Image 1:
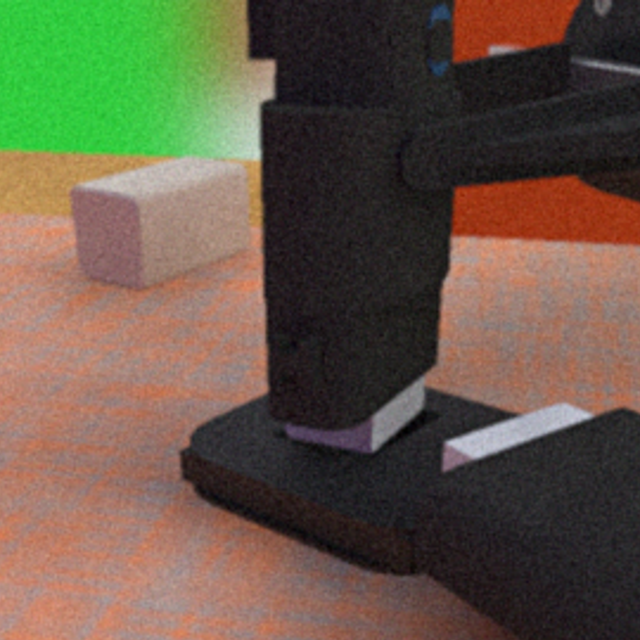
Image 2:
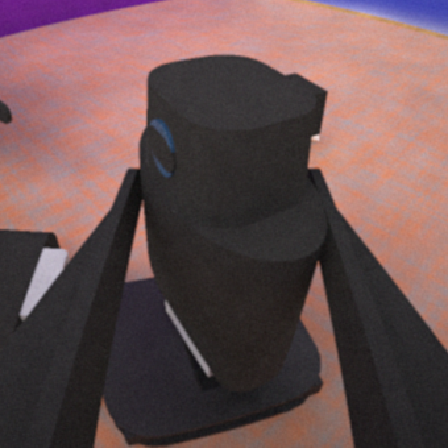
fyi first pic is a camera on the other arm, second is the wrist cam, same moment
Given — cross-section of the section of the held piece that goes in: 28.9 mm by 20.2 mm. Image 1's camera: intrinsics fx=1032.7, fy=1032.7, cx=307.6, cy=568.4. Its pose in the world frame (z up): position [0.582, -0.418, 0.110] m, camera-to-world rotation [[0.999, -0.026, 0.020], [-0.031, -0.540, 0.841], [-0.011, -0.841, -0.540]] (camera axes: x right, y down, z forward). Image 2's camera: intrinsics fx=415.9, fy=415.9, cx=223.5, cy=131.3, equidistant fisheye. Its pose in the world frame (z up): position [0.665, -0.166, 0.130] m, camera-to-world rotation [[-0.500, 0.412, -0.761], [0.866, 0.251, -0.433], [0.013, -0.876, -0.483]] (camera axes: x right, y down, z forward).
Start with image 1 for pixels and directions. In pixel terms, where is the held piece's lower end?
[356, 423]

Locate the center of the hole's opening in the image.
[358, 424]

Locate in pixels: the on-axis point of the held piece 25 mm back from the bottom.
[359, 312]

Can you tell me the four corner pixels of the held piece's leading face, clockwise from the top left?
[289, 437], [344, 397], [420, 410], [371, 453]

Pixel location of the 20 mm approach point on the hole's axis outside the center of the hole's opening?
[359, 339]

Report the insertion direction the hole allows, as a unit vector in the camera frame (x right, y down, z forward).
[0.01, 0.84, 0.54]

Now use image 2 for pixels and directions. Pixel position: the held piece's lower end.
[213, 331]

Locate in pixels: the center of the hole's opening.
[222, 340]

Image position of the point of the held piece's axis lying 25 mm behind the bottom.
[216, 286]

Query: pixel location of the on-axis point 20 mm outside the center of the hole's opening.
[222, 305]

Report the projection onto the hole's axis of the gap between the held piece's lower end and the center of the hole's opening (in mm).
2

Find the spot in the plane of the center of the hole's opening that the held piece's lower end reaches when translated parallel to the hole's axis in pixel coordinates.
[213, 335]

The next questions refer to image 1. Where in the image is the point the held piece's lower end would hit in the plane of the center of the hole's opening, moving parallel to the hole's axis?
[356, 431]

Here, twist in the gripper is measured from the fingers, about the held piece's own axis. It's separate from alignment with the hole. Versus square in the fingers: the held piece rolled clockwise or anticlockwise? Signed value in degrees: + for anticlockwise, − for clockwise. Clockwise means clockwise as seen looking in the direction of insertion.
+31

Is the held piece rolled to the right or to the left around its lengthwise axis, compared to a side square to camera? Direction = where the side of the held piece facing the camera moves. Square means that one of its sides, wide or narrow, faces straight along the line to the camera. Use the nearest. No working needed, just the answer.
left

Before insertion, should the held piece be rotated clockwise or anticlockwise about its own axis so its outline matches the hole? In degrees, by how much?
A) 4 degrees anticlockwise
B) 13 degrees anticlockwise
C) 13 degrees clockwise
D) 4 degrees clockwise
C

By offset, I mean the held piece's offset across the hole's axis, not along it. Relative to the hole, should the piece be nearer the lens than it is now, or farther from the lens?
Farther

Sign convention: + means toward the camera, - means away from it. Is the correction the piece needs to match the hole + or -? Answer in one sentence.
The correction is -.

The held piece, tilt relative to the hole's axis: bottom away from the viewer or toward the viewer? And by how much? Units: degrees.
3 degrees toward

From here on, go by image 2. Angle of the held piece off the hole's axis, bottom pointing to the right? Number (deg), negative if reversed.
-2

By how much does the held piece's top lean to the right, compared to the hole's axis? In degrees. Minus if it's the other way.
+2
